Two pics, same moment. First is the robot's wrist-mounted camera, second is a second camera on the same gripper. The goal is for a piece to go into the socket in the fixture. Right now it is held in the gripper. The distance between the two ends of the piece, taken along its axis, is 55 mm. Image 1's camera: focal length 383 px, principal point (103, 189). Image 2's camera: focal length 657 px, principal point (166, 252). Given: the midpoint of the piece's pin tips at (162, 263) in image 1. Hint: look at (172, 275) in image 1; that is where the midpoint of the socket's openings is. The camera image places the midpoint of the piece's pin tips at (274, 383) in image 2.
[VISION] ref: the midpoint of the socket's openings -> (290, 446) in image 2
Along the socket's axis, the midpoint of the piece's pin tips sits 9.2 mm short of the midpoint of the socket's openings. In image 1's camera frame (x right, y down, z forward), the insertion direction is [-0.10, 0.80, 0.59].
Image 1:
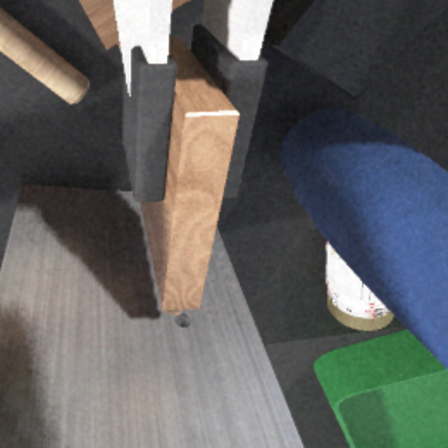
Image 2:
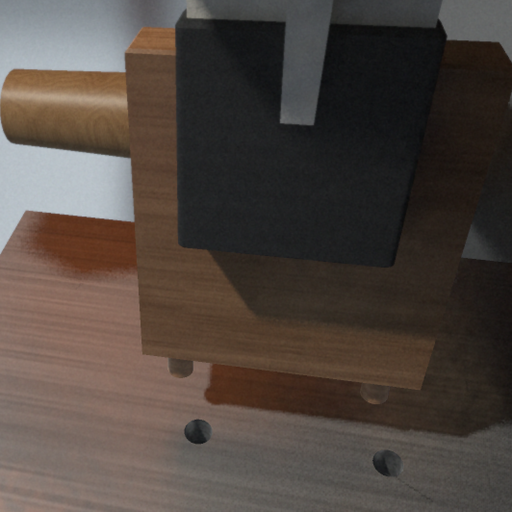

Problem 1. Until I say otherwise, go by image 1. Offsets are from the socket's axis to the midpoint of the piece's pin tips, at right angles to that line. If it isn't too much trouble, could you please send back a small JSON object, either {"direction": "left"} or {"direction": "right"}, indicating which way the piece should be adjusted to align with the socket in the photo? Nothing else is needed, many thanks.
{"direction": "right"}
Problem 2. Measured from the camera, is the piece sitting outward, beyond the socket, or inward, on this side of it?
Inward
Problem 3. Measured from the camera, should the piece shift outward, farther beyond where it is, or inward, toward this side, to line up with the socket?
Outward
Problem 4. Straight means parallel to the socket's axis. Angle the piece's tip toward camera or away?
toward
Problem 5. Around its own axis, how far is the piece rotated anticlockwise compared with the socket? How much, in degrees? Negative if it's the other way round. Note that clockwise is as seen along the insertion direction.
1.3
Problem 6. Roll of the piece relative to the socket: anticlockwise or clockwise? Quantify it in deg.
anticlockwise, 1.3 degrees
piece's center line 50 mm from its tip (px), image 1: (180, 93)
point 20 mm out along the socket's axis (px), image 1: (187, 226)
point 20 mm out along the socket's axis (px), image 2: (302, 374)
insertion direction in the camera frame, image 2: [0.05, 0.73, 0.68]
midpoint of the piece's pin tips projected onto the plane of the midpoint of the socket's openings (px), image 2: (271, 415)
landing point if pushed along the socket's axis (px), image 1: (156, 284)
